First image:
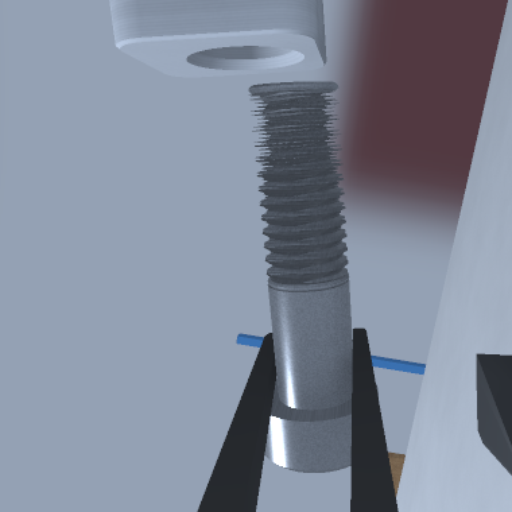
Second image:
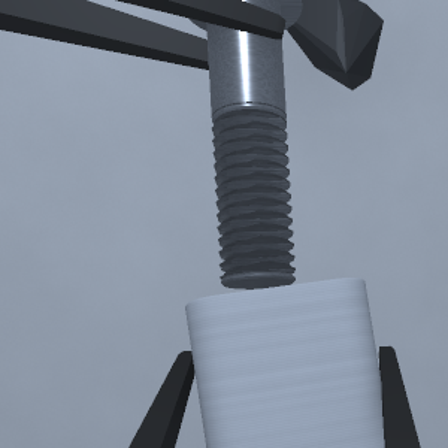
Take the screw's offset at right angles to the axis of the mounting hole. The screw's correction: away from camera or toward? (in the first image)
Away from the camera.
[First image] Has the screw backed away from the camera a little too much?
No
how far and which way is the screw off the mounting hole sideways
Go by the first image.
9.6 mm right
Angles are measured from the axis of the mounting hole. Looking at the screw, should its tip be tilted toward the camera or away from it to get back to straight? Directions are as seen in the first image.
away
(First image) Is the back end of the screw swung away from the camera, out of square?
Yes
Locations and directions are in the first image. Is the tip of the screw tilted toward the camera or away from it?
toward
